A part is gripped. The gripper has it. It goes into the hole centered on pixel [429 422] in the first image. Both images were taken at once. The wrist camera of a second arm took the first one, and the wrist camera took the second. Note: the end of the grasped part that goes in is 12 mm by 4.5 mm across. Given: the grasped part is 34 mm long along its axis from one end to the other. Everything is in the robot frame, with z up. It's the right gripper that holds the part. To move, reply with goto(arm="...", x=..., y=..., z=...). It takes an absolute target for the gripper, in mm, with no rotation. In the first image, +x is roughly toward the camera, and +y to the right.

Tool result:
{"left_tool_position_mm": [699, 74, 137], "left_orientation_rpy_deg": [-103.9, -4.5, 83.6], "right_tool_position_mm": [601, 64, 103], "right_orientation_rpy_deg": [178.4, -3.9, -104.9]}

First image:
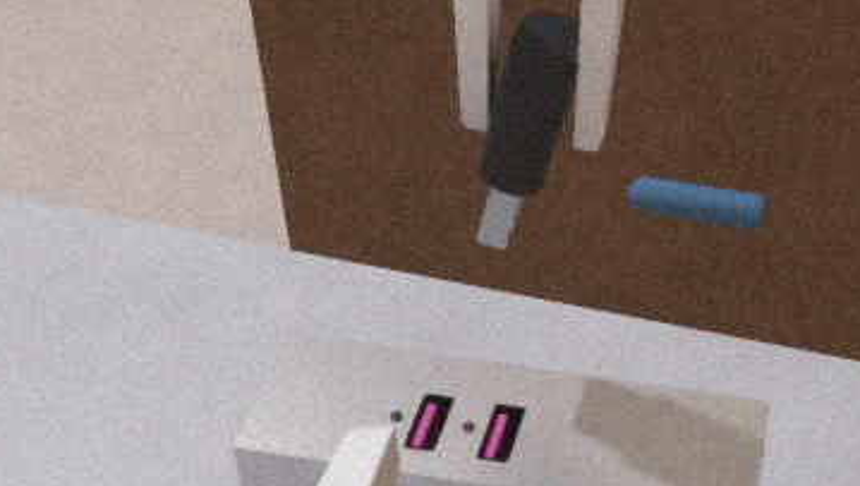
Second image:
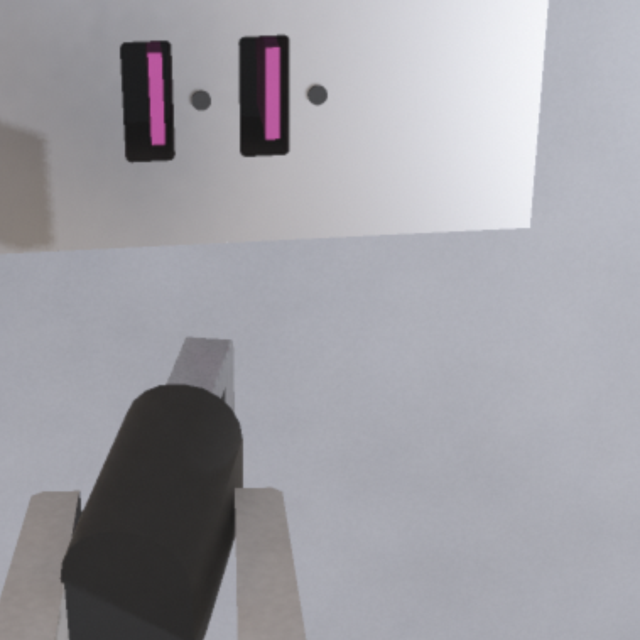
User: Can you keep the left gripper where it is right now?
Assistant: goto(arm="left", x=699, y=74, z=137)
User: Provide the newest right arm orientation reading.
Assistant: [178.4, -3.9, -104.9]
